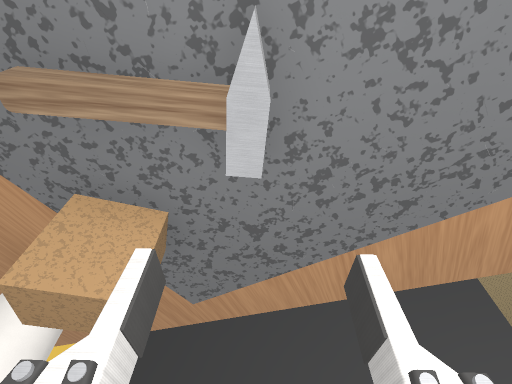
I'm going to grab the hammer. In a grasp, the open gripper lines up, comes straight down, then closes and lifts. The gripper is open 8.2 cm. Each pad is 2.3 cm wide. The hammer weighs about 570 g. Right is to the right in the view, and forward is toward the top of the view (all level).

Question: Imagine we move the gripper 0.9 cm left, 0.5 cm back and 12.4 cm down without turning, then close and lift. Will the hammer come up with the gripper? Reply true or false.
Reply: true
